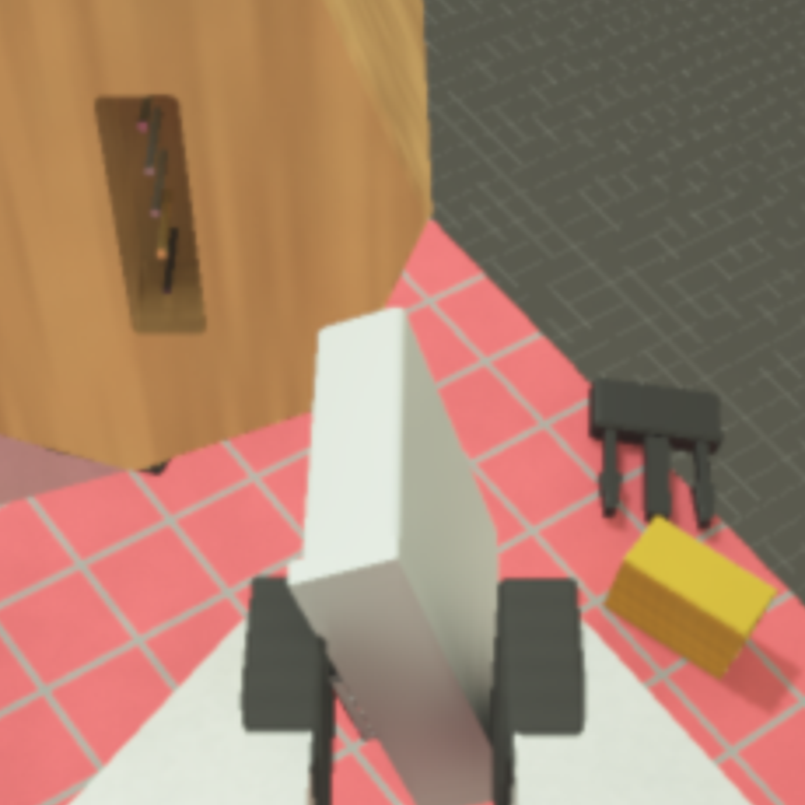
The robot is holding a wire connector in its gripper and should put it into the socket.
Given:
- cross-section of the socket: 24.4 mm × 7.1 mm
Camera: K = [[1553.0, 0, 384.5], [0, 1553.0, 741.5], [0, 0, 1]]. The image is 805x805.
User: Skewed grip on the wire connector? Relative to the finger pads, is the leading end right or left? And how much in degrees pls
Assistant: 0°
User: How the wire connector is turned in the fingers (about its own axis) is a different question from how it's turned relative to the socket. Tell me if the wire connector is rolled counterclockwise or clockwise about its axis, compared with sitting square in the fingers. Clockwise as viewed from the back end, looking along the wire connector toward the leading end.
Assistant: counterclockwise
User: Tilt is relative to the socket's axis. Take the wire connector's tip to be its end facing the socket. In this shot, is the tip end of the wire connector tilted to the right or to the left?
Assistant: It's tilted to the right.
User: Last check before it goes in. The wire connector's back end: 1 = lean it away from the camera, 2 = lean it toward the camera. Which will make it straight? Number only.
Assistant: 1
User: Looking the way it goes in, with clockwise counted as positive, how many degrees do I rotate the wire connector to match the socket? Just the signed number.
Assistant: +20
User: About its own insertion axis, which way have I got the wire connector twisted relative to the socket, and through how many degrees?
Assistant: Counterclockwise, through 20 degrees.
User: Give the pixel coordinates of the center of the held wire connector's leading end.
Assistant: (413, 437)
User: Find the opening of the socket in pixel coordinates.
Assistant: (154, 223)
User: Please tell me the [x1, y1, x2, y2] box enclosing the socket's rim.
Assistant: [92, 94, 208, 334]
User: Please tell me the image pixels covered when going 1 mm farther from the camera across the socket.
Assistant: 9.7
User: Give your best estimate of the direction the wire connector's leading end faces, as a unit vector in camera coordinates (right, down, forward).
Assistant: [0.02, -0.78, 0.63]
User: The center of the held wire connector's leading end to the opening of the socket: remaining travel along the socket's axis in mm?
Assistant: 27.1 mm
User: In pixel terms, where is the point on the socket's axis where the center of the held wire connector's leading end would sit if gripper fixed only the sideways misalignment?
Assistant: (126, 434)
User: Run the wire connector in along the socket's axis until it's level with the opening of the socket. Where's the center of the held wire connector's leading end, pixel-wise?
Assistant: (407, 226)
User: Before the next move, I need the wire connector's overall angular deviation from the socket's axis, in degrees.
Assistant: 3
